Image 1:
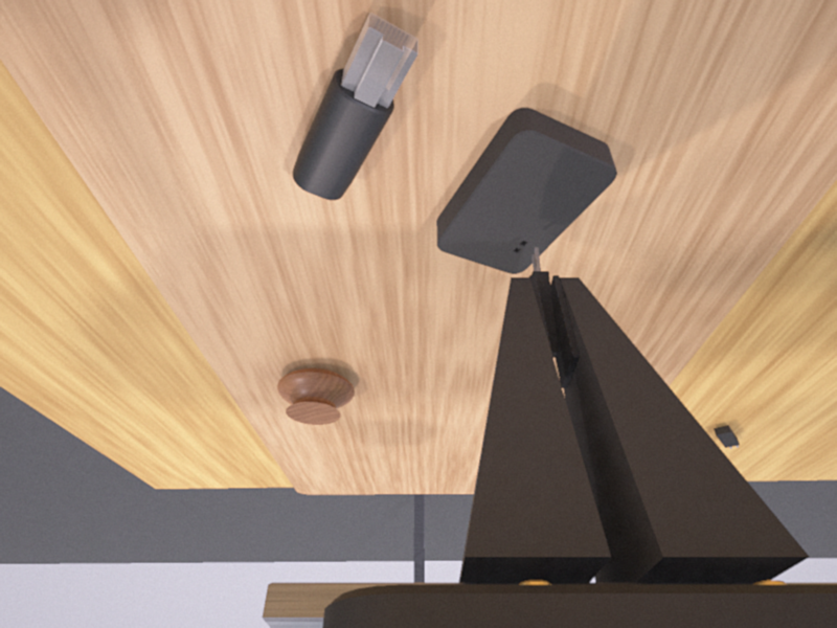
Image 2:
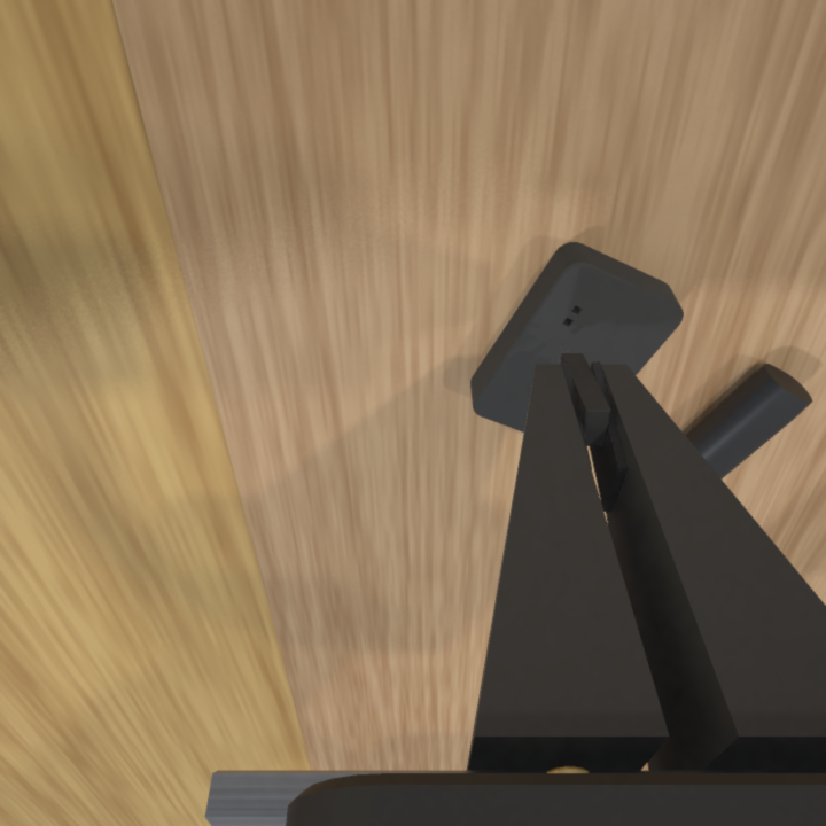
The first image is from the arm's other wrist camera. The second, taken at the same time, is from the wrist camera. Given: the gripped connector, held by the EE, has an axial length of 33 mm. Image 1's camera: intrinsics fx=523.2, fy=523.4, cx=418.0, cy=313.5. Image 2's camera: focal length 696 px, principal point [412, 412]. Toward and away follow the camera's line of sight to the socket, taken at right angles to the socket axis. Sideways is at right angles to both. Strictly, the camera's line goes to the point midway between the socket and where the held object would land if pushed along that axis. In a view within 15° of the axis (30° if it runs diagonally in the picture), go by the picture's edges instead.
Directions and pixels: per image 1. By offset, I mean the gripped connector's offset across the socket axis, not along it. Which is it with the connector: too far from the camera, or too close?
Too close to the camera, 4 mm.
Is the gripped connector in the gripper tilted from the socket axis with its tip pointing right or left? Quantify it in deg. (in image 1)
Right, 3°
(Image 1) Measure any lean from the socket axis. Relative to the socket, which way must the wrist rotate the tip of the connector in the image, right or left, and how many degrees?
Left, 3 degrees
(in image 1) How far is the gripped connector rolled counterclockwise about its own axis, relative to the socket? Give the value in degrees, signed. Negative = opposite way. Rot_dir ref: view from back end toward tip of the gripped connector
+25
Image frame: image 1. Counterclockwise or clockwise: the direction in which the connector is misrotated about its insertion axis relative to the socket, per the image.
counterclockwise
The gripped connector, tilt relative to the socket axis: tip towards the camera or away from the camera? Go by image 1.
Towards
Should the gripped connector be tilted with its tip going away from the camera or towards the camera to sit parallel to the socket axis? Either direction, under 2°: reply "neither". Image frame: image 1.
Away
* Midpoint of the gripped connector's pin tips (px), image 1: [535, 251]
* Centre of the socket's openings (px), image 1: [520, 247]
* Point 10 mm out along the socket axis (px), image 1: [524, 272]
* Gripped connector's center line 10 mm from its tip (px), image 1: [538, 282]
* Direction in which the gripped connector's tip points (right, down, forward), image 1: [0.00, -0.91, 0.42]
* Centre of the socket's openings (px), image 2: [572, 316]
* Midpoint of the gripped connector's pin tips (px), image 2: [562, 352]
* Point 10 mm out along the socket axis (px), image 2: [580, 341]
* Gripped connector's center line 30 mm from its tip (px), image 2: [592, 421]
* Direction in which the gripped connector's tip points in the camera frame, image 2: [0.00, -0.51, 0.86]
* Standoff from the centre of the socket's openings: 7 mm
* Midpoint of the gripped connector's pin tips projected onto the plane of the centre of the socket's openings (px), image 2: [557, 335]
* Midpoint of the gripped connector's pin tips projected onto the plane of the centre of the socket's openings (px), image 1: [532, 235]
